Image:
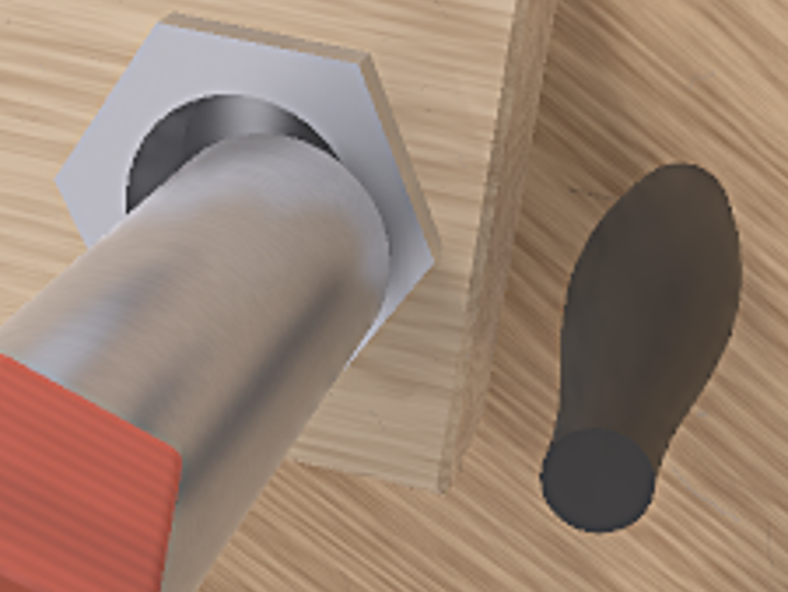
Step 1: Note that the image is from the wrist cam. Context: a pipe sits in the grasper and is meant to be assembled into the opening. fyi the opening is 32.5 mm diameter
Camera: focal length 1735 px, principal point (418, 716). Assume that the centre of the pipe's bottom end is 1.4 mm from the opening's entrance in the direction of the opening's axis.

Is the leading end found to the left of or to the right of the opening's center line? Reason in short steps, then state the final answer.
Leading end at (273, 255), opening at (241, 220)
Gap along the axis ≈ 1.4 mm
Pushed straight in, it lands at (276, 252)
Its miss has a component of 32.8 px right
Scale that way ≈ 7.23 px/mm
Offset = 32.8 / 7.23 = 4.5 mm
So: Right
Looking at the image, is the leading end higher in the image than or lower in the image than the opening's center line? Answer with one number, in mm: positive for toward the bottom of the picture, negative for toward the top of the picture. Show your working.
Leading end at (273, 255), opening at (241, 220)
Gap along the axis ≈ 1.4 mm
Pushed straight in, it lands at (276, 252)
Its miss has a component of 29.6 px toward the bottom of the picture
Scale that way ≈ 7.42 px/mm
Offset = 29.6 / 7.42 = 4.0 mm
So: +4.0
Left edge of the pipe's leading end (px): (159, 247)
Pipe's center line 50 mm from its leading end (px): (143, 404)
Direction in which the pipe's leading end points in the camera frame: [0.22, -0.54, 0.81]
